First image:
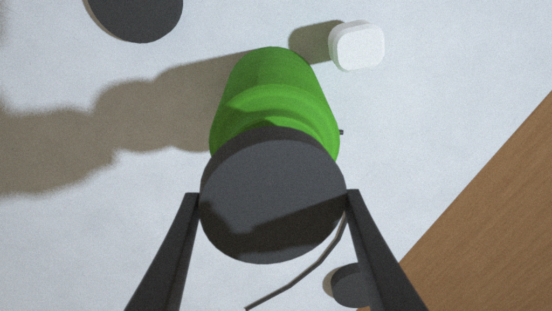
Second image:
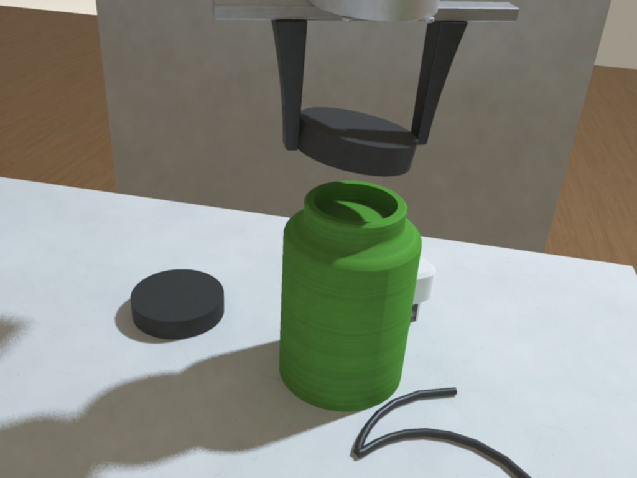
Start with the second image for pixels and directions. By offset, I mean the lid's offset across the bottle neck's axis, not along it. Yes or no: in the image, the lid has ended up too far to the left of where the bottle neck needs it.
Yes
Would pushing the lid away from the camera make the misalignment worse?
Yes
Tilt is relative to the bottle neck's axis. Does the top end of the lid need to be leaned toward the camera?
Yes
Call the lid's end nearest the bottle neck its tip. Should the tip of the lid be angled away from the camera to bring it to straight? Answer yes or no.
yes
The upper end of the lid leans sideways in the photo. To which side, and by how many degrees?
Right, 8°
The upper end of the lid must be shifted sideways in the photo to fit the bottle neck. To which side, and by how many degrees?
Left, 8°
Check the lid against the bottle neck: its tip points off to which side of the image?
Left
